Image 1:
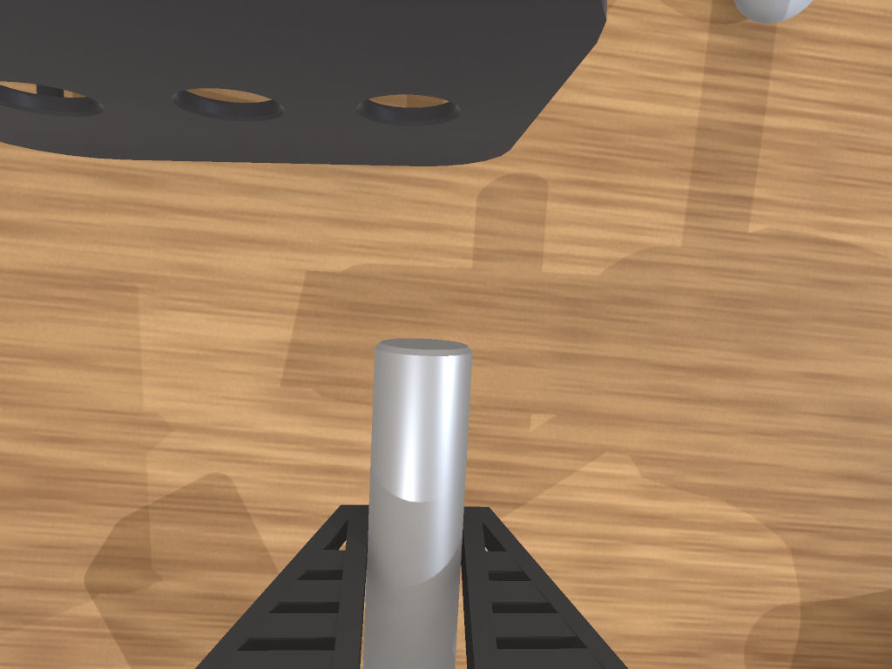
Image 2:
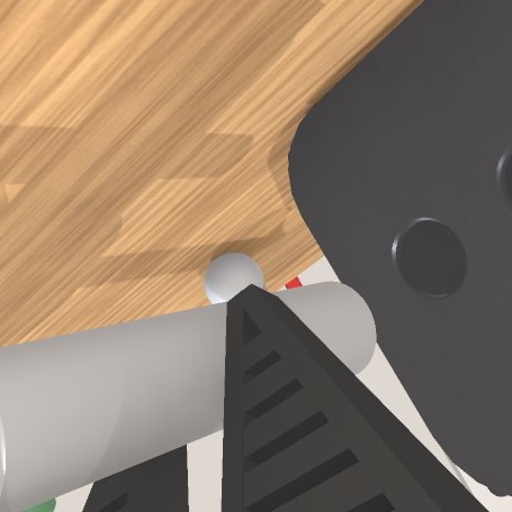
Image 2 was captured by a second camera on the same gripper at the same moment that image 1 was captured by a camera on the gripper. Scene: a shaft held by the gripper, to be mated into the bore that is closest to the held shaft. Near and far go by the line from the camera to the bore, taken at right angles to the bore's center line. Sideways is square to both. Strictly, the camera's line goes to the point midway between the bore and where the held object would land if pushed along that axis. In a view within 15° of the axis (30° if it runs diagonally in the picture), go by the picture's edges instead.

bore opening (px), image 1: (408, 111)
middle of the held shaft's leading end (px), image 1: (424, 343)
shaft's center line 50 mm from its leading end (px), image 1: (410, 636)
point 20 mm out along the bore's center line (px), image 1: (408, 234)
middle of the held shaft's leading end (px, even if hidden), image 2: (336, 328)
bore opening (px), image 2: (428, 258)
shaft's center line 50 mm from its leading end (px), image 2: (103, 398)
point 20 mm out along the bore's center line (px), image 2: (380, 273)
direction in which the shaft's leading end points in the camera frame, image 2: [0.63, 0.07, 0.78]
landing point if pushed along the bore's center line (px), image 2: (436, 289)
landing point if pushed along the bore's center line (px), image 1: (424, 100)

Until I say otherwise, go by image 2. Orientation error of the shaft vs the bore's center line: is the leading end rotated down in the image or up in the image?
down

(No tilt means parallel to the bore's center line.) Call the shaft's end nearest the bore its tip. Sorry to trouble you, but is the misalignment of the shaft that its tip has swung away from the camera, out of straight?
Yes

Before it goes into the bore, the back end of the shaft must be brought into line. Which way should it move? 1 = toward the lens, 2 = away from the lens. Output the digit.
2

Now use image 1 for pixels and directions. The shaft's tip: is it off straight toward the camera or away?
Toward, by 2.0°.

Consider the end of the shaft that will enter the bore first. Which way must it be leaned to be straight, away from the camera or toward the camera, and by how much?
Away from the camera, 2.0°
